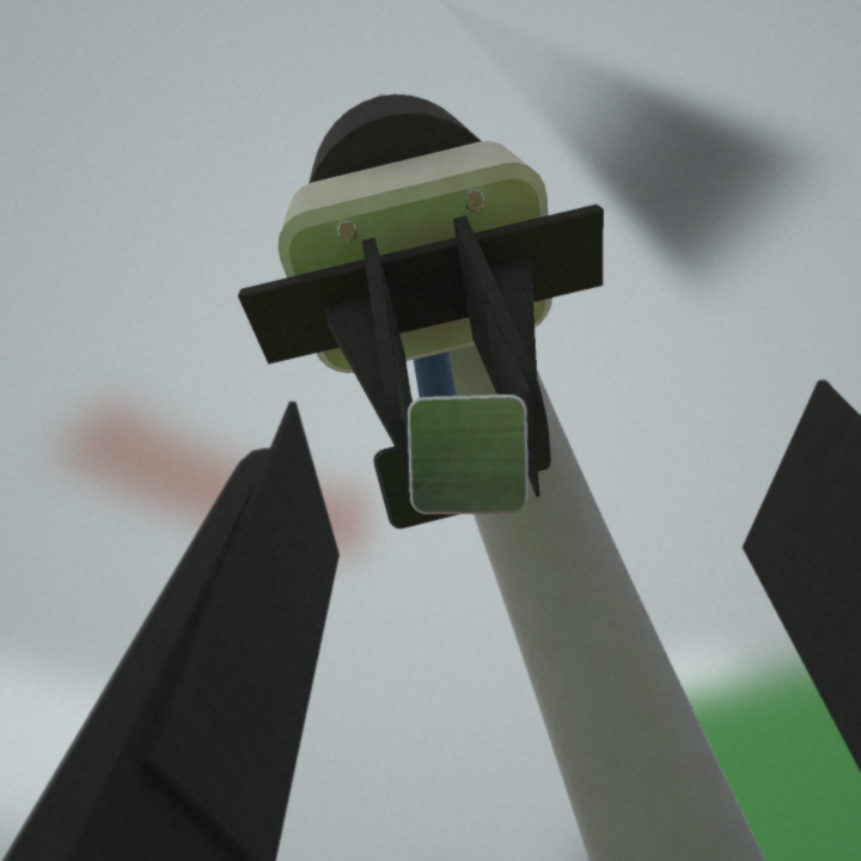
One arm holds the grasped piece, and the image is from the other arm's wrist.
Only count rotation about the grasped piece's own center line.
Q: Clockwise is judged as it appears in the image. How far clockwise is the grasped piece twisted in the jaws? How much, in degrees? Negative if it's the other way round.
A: 11
